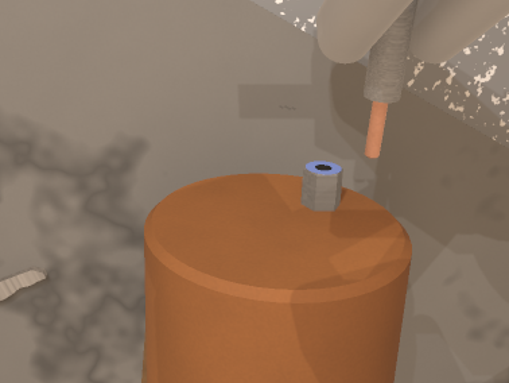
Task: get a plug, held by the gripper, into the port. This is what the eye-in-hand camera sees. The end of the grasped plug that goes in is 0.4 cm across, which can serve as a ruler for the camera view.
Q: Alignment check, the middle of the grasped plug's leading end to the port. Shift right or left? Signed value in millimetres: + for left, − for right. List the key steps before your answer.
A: Tip at [371, 156], port at [323, 167]
Gap along the axis ≈ 0.3 mm
Pushed straight in, it lands at [371, 157]
Its miss has a component of 46.7 px right
Scale that way ≈ 3.79 px/mm
Offset = 46.7 / 3.79 = 12.3 mm
=> 12.3
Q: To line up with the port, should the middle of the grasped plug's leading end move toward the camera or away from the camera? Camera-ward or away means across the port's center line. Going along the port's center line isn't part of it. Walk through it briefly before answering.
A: Tip at [371, 156], port at [323, 167]
Gap along the axis ≈ 0.3 mm
Pushed straight in, it lands at [371, 157]
Its miss has a component of 15.1 px away from the camera
Scale that way ≈ 1.29 px/mm
Offset = 15.1 / 1.29 = 11.7 mm
=> Toward
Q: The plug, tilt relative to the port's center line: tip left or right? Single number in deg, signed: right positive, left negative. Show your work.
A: Tip at [371, 156]
30 mm back along its center line: [388, 53]
If it were straight, that would be at [383, 50]
The difference has a component of 5.4 px right
At about 4.02 px/mm, that's 5.4 / 4.02 = 1.3 mm
Its rear end leans asin(1.3 / 30) = 2° that way, so its tip points left
=> -2
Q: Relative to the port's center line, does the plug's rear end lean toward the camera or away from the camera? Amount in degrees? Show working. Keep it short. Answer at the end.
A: If it were straight, the plug would be seen about 70° from end-on
It's seen about 65° from end-on
Its rear end leans 70 - 65 = 5° toward the camera, so its tip points away from the camera
=> Toward, 5°
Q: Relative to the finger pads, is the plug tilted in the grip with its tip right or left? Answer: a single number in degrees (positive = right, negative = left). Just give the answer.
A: -1
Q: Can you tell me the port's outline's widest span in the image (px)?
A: 17 px
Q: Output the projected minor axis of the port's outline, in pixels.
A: 6 px
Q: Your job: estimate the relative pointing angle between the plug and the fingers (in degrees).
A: 53°
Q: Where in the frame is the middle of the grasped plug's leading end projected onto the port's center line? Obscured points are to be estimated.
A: [323, 166]
